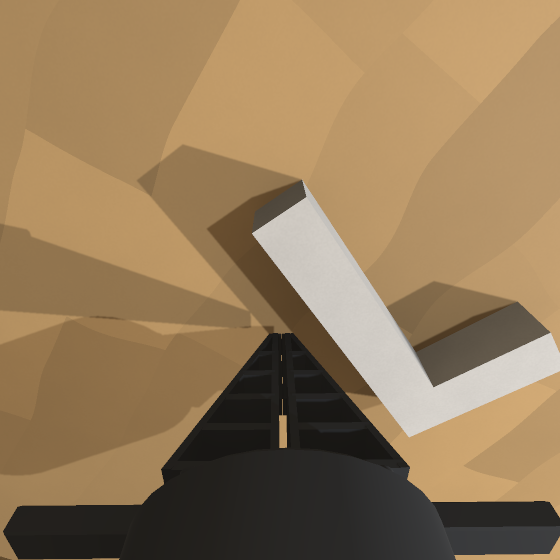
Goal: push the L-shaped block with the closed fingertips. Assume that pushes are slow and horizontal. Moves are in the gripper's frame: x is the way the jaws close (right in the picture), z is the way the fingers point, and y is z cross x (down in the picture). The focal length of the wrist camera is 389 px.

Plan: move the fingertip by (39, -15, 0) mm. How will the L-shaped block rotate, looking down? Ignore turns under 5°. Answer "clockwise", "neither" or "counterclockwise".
clockwise

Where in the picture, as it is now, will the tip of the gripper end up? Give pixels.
(394, 305)

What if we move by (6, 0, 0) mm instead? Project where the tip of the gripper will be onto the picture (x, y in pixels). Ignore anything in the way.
(297, 341)

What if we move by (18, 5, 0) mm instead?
(331, 352)
